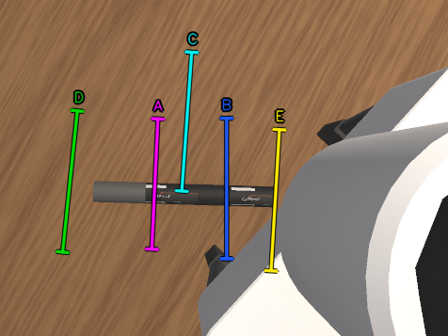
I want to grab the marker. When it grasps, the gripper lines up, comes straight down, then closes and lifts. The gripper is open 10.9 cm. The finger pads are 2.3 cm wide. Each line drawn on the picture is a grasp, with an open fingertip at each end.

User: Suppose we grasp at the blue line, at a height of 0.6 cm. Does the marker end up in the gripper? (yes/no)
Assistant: yes
